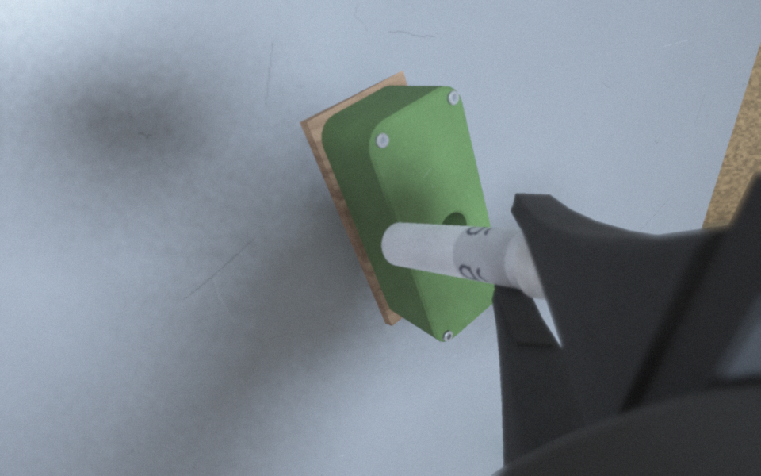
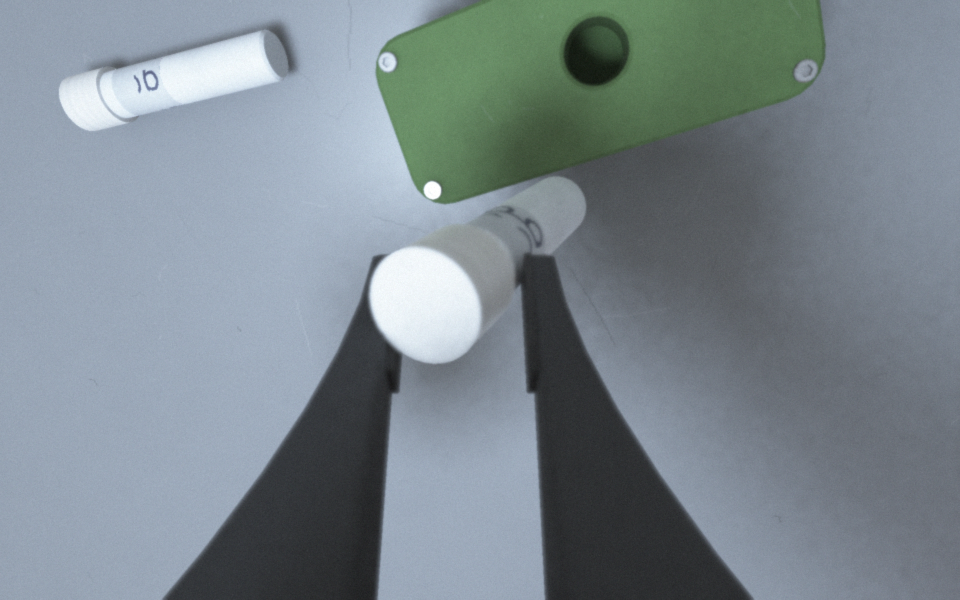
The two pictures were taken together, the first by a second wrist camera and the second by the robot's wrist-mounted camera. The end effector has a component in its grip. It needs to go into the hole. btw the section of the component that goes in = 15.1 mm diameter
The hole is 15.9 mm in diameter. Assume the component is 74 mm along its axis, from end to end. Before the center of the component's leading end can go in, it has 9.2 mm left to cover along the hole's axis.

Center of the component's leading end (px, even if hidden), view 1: [398, 243]
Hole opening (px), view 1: [454, 231]
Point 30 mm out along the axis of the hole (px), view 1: [513, 252]
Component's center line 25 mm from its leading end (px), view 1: [445, 249]
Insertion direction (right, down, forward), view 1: [-0.57, -0.27, 0.77]
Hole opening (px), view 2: [596, 51]
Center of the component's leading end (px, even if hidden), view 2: [557, 205]
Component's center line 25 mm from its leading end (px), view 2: [527, 228]
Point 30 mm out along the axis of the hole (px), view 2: [597, 46]
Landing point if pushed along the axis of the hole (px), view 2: [559, 198]
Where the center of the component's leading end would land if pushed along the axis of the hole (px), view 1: [382, 237]

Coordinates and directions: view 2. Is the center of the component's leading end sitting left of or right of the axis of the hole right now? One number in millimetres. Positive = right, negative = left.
-7.0

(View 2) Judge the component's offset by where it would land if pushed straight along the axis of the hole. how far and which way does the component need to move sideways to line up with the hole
7.0 mm right

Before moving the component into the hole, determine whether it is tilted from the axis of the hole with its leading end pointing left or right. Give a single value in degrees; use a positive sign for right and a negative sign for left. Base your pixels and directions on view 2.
12

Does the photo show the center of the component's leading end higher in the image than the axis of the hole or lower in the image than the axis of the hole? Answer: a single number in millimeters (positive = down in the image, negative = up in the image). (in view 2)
36.4

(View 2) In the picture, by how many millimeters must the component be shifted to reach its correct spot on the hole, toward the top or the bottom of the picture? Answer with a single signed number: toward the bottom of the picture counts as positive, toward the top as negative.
-36.4 mm
